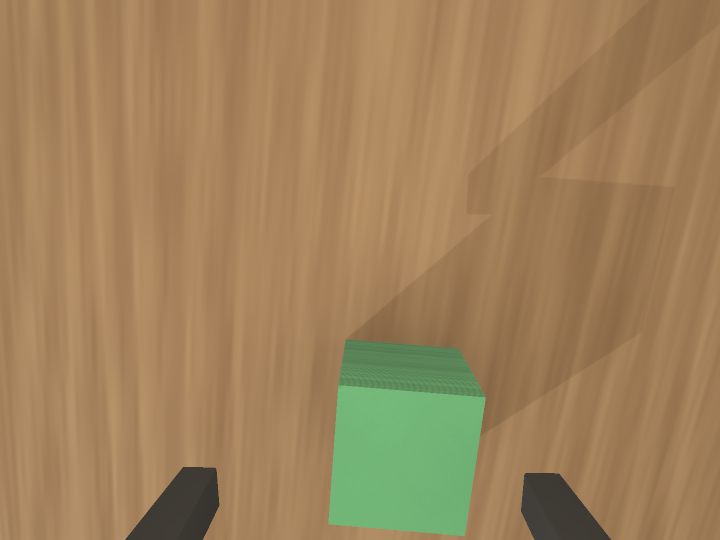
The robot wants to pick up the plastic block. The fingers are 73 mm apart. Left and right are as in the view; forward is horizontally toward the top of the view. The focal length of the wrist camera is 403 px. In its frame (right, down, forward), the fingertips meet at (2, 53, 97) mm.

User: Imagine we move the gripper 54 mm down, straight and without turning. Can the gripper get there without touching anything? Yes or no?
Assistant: No

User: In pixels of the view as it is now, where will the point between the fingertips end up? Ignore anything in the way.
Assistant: (369, 383)
